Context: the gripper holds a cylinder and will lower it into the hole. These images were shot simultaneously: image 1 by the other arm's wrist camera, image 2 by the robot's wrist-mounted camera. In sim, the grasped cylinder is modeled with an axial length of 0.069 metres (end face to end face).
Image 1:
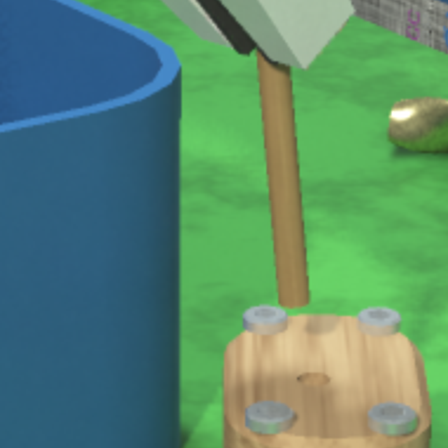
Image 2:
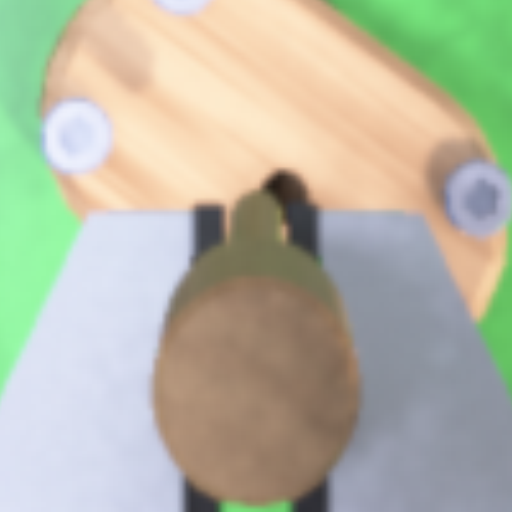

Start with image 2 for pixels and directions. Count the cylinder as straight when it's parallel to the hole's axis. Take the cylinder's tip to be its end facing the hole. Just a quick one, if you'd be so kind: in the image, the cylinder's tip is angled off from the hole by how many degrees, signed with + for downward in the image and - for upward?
-3°

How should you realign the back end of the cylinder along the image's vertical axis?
Tilt it up

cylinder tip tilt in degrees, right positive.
5

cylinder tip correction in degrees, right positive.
-5

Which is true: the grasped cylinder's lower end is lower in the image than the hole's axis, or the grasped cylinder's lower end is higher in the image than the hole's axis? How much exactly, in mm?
lower, 1.0 mm

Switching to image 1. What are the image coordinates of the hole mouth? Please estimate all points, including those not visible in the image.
(314, 379)

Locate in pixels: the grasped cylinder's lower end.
(294, 302)

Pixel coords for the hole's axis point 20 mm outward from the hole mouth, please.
(317, 231)

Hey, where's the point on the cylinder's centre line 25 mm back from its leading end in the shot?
(277, 110)

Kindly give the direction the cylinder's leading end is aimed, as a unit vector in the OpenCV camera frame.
[0.05, 0.91, 0.41]

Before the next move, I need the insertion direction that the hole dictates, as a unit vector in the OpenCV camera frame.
[-0.05, 0.90, 0.44]

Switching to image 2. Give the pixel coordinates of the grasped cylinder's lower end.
(255, 217)

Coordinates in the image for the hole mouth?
(283, 197)

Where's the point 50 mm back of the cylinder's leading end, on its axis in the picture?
(255, 327)

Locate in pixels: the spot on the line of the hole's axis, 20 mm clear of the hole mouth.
(311, 212)

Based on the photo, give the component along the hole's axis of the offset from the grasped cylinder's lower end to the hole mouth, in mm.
9.6 mm

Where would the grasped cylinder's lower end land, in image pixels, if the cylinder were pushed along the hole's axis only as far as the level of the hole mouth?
(245, 209)

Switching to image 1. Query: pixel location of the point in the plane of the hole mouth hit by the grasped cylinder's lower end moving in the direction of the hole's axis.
(293, 372)
